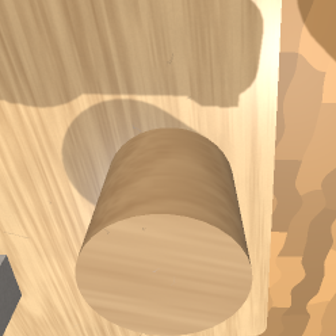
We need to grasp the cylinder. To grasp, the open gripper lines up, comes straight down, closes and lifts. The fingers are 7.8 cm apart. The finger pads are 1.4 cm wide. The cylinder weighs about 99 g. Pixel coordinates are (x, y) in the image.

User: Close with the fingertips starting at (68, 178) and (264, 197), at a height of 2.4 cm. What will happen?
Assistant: It's held firmly, and lifts cleanly.
